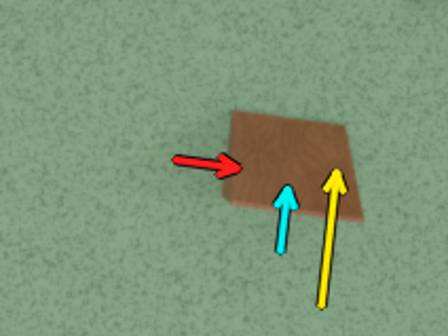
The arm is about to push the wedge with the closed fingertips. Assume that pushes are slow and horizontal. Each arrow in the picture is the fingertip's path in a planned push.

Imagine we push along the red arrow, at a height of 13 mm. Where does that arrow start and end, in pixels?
From (176, 159) to (237, 168)

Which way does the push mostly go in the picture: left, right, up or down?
right

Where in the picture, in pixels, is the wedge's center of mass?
(287, 174)

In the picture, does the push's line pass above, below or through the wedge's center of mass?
Through it

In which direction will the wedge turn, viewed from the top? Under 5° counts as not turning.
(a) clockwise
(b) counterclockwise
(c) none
c
